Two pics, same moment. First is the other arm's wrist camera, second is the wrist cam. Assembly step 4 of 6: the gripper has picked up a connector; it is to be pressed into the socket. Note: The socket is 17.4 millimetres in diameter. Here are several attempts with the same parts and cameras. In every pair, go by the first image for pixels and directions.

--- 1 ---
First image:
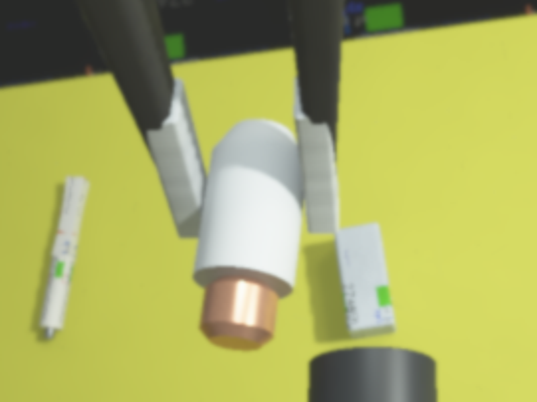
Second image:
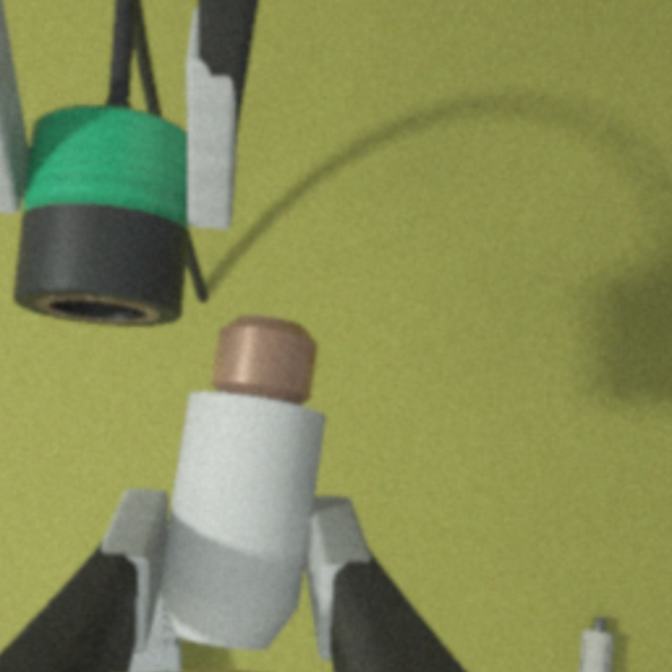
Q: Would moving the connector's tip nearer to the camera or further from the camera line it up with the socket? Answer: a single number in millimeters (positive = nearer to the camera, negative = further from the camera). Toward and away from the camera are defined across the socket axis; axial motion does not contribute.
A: -7.0

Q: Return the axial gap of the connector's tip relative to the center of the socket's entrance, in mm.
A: 1.9 mm

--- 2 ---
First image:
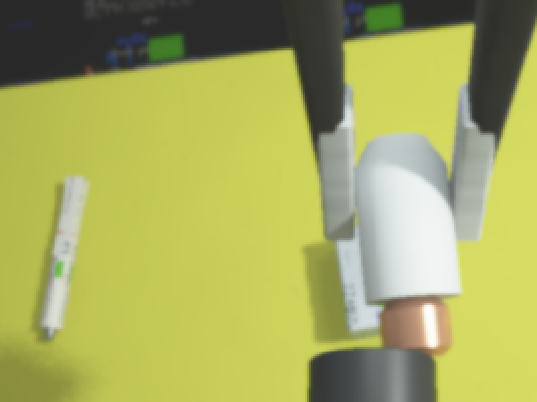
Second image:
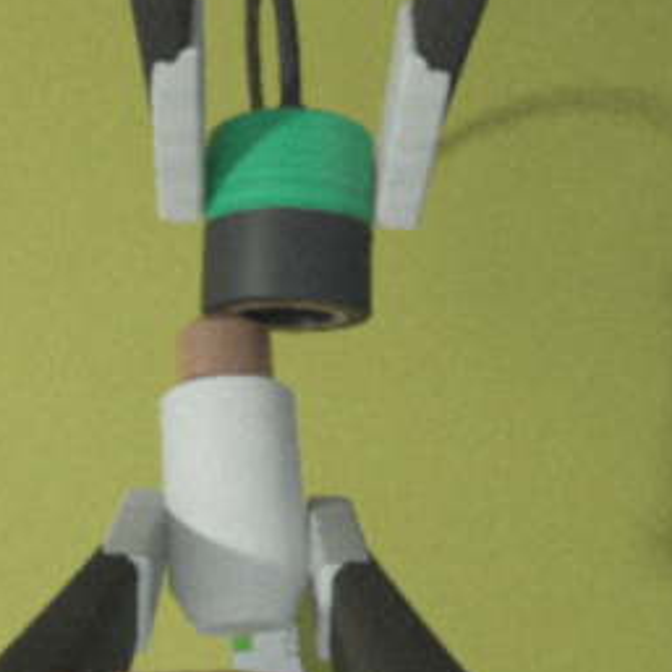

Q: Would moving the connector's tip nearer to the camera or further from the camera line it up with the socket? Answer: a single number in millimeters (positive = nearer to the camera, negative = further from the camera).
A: +2.4

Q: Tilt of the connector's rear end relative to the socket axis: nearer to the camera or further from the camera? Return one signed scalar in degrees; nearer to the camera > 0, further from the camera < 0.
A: +14

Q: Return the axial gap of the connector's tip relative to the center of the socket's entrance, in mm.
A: 1.6 mm

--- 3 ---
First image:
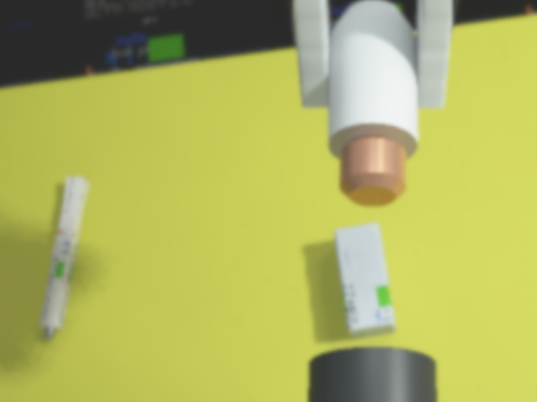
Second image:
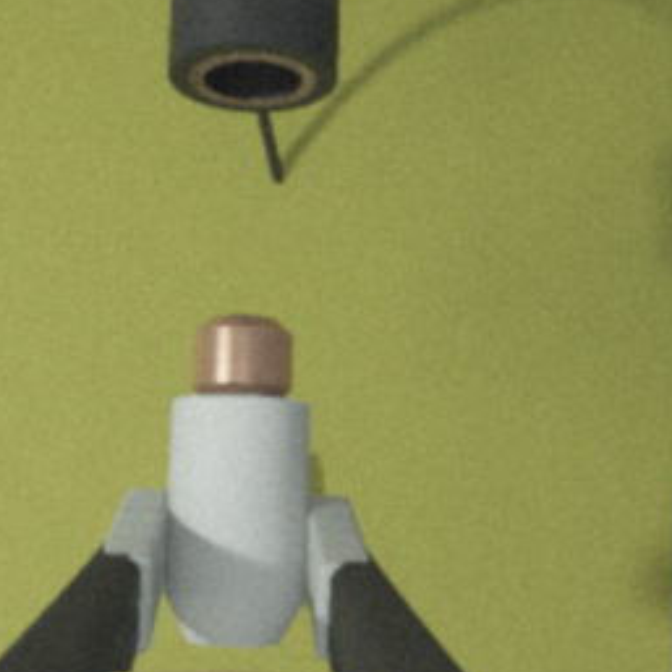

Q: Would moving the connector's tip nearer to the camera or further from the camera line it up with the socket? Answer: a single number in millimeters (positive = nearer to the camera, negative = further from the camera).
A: -0.1

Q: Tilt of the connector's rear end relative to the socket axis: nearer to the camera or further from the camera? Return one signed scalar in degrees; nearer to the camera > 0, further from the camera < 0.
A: 0

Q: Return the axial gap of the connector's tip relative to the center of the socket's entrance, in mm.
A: 42.3 mm

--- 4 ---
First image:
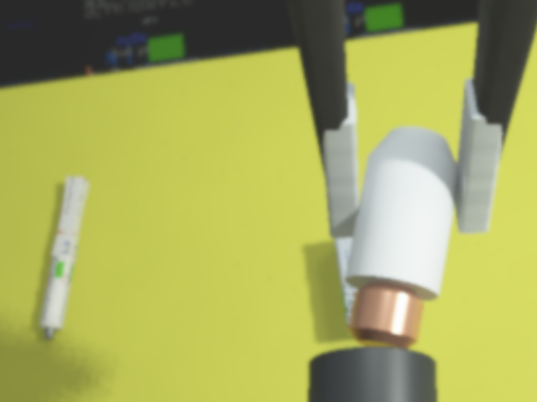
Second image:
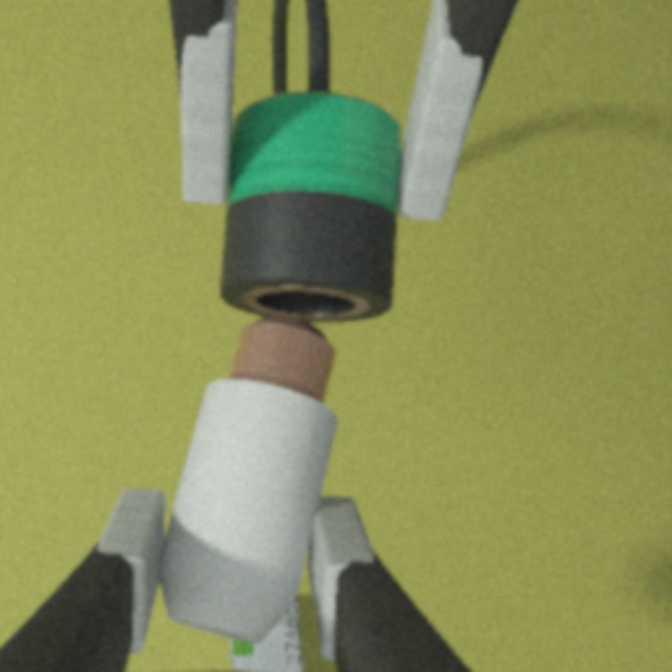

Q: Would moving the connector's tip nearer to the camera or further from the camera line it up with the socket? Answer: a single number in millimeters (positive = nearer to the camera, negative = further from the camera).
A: +1.3

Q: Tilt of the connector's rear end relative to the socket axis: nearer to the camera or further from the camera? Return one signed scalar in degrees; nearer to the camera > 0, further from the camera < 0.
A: +7

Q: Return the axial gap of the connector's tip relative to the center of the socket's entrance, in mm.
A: 4.4 mm

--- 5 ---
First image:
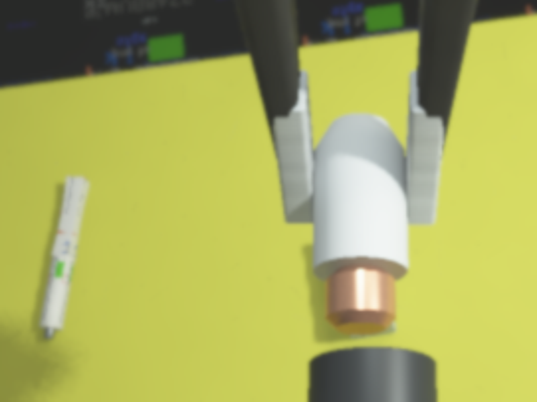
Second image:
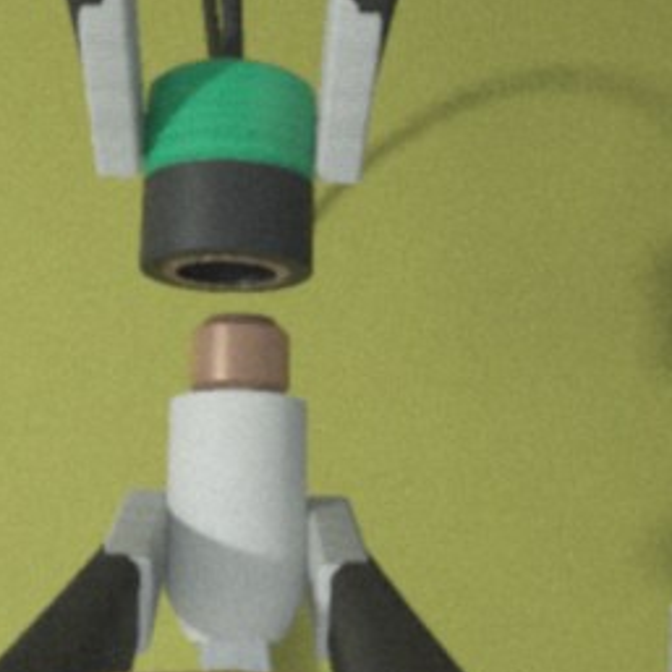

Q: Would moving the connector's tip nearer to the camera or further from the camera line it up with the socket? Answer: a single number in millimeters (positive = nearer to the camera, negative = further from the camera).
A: -0.3

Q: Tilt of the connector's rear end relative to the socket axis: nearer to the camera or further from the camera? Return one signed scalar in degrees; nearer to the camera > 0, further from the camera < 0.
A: +2

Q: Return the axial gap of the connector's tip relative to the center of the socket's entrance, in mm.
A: 8.2 mm
